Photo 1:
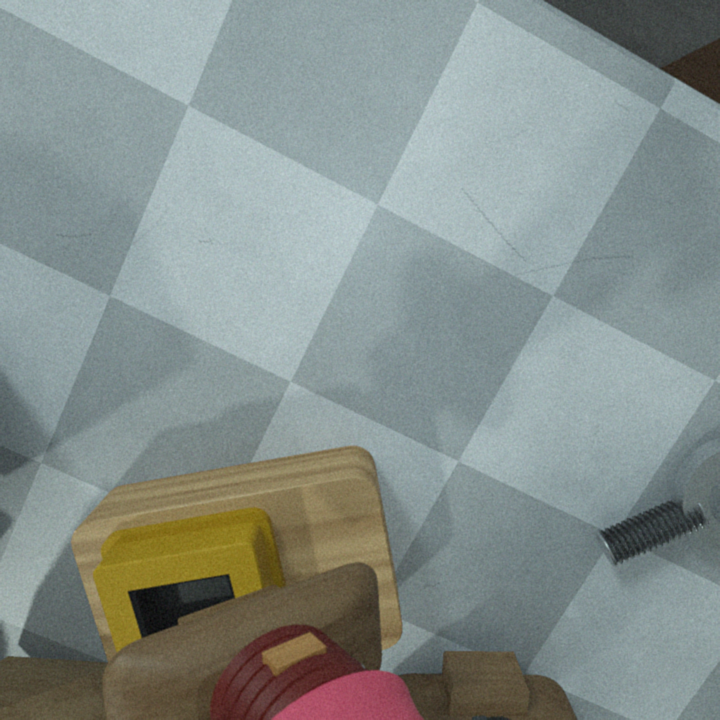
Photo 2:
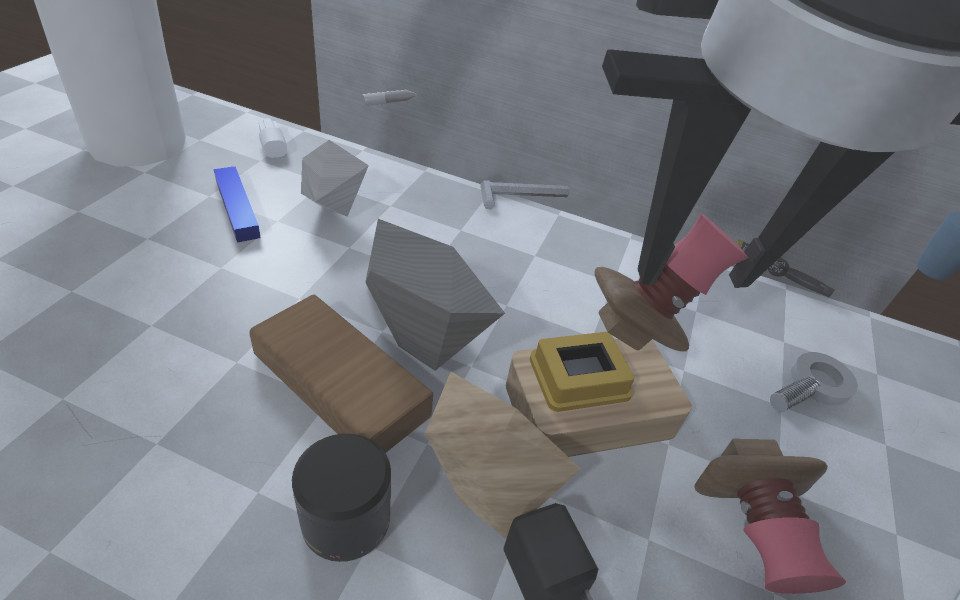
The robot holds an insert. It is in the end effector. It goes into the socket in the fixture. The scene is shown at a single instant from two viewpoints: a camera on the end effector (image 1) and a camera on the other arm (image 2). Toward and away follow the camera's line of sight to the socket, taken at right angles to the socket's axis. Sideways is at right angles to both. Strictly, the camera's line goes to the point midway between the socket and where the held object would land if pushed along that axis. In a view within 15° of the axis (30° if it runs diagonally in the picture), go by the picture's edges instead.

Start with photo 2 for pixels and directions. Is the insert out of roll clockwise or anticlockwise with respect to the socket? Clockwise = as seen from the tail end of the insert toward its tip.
Clockwise
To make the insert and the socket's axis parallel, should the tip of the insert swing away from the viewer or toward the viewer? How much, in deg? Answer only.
Away, 24°
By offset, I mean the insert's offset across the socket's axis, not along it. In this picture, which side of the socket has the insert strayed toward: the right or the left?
It has strayed toward the right.
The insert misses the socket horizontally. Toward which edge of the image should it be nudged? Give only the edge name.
left
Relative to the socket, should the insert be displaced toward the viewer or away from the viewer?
Toward the viewer
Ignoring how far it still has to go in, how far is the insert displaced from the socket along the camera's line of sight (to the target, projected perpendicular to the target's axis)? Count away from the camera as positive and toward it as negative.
+9.9 mm
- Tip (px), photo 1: [230, 632]
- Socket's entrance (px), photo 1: [187, 614]
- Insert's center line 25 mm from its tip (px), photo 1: [289, 698]
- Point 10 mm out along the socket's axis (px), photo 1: [173, 646]
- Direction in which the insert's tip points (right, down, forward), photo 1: [-0.57, -0.05, 0.82]
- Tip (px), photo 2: [617, 331]
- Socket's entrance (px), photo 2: [586, 358]
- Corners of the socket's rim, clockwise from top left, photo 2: [558, 349], [601, 344], [613, 368], [570, 374]
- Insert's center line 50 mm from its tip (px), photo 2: [708, 250]
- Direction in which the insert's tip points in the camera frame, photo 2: [-0.63, 0.66, 0.40]
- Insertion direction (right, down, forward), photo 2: [-0.11, 0.71, 0.69]
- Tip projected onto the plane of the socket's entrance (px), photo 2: [610, 350]
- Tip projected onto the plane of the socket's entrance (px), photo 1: [241, 594]
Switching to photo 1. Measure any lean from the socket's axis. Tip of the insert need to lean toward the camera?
Yes
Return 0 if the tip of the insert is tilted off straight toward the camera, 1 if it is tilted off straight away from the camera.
1
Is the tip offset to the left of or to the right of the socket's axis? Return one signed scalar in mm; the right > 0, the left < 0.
9.6
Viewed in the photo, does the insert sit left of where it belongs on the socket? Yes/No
No
